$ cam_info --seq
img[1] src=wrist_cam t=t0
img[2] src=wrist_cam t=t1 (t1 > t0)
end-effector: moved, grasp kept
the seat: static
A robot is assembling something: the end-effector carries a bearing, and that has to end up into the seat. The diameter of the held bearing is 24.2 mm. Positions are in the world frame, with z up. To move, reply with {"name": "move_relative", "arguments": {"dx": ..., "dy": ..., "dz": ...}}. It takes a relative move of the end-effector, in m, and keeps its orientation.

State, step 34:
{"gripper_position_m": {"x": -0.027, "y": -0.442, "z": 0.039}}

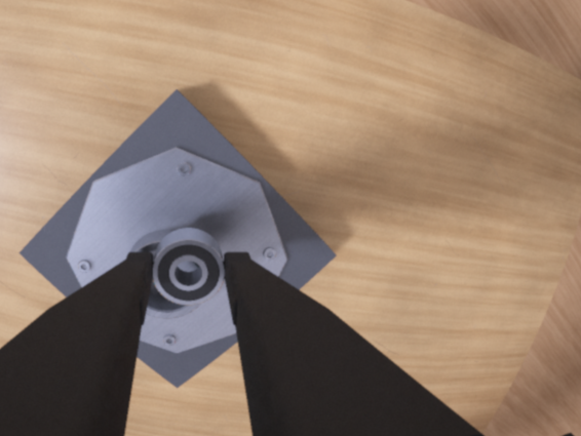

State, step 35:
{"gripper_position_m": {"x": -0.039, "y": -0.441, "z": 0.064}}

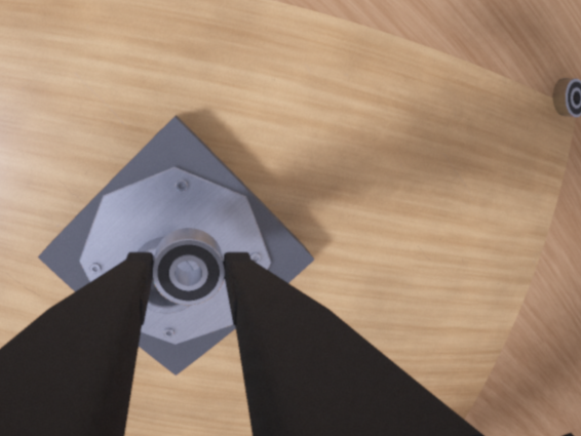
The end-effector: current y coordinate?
-0.441 m
